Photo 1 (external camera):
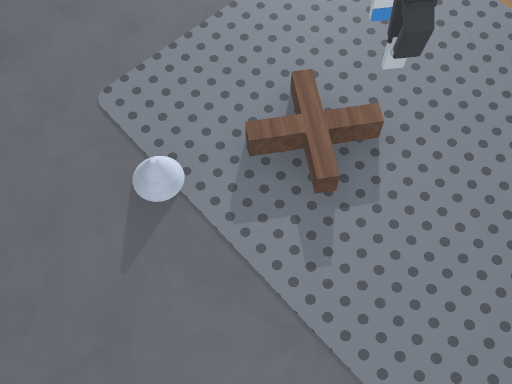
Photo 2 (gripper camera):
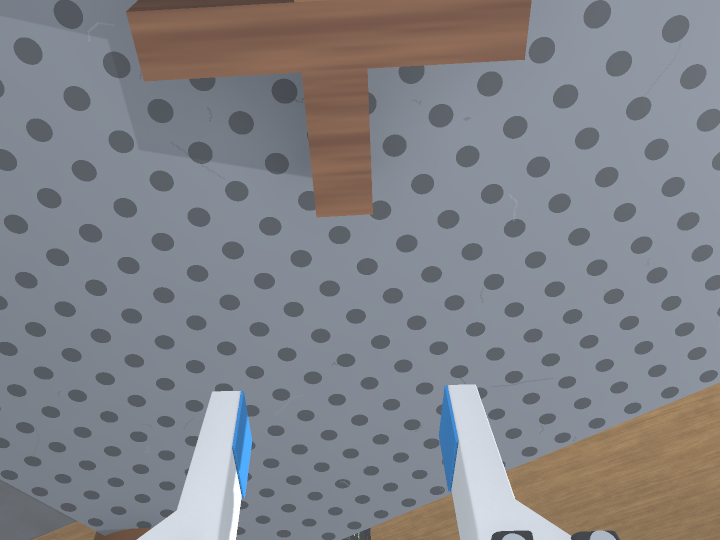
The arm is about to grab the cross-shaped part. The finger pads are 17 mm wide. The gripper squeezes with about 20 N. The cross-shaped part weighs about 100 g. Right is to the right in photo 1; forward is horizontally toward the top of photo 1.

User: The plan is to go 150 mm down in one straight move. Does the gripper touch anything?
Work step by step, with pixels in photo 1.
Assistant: Path of the gripper's tip: (385, 40) to (360, 135)
Height above the table: 143 mm to -7 mm
After 143 mm, a finger hits the table at (365, 112).
Answer: Yes.
